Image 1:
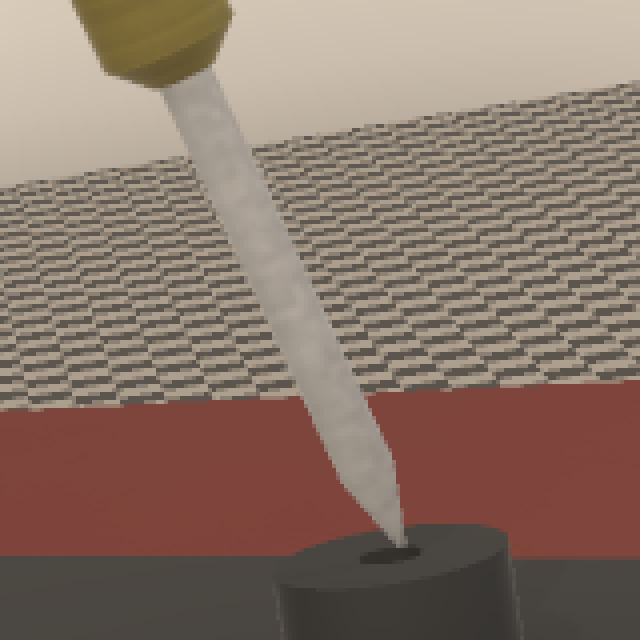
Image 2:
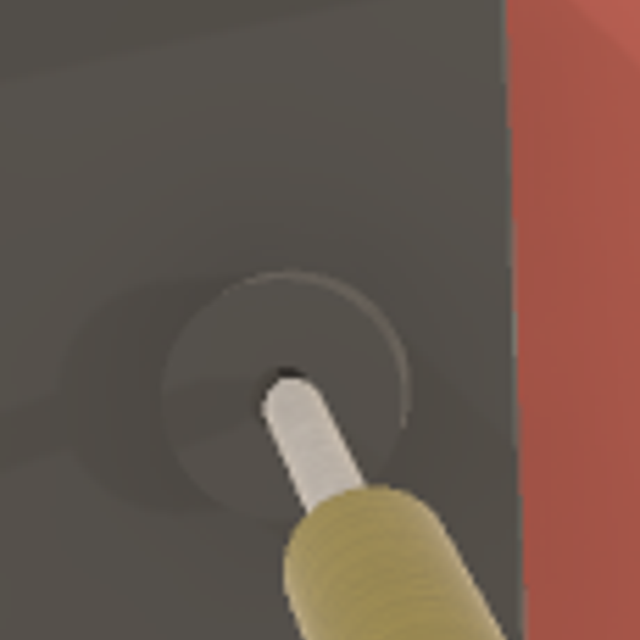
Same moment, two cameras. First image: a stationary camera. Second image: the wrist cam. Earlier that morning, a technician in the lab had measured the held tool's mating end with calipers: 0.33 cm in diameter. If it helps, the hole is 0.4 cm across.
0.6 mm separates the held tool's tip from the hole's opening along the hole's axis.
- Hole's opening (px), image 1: (389, 555)
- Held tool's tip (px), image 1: (402, 546)
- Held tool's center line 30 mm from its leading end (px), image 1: (190, 89)
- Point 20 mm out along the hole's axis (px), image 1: (339, 225)
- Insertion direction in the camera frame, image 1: [0.15, 0.97, 0.20]
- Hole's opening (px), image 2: (282, 400)
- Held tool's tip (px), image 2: (282, 383)
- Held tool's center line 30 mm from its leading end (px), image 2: (358, 547)
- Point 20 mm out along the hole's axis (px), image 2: (251, 436)
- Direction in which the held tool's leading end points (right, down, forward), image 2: [-0.20, -0.27, 0.94]
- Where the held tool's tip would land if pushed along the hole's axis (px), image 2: (283, 382)
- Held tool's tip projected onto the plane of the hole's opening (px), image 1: (403, 556)
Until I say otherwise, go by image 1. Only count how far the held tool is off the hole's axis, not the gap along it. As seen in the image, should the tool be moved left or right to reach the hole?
Left
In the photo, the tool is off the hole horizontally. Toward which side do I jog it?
The left side
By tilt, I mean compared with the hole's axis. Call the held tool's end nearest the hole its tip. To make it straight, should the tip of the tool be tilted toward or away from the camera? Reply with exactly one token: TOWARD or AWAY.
TOWARD
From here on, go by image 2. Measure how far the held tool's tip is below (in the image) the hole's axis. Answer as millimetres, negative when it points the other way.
-1.0
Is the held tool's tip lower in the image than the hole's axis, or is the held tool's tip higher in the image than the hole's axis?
Higher
